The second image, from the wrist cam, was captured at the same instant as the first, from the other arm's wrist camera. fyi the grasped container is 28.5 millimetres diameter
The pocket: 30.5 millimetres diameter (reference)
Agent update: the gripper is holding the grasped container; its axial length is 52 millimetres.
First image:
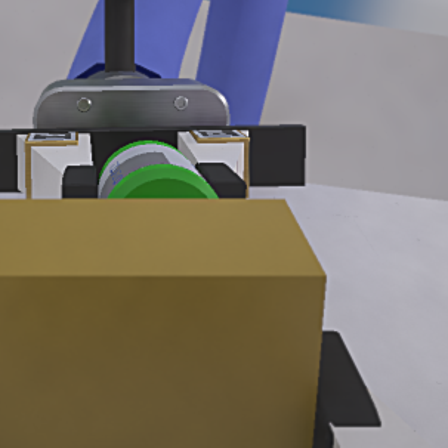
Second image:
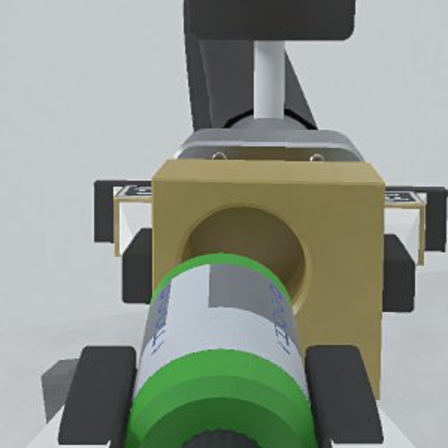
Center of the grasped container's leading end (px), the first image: (165, 232)
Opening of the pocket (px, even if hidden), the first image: (156, 307)
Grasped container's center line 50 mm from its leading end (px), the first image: (143, 181)
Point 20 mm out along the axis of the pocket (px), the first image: (152, 253)
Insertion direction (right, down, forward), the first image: [0.00, 0.26, -0.97]
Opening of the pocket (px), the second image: (242, 270)
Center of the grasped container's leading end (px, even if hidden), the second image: (220, 313)
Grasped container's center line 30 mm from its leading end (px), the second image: (220, 420)
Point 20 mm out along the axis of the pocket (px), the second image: (239, 301)
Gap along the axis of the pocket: 29 mm
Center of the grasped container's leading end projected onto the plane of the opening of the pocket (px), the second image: (229, 266)
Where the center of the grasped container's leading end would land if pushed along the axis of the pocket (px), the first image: (173, 303)

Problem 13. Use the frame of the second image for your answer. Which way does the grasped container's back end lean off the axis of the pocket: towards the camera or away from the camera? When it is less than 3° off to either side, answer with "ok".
Away

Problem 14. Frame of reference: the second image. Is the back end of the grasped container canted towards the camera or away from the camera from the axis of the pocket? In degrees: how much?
Away, 9°

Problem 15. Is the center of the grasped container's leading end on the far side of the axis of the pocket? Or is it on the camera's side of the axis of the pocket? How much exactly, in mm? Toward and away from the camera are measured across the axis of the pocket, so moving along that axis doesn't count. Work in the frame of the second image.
0 mm

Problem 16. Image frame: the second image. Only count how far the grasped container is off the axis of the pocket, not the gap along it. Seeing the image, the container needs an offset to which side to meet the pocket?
The right
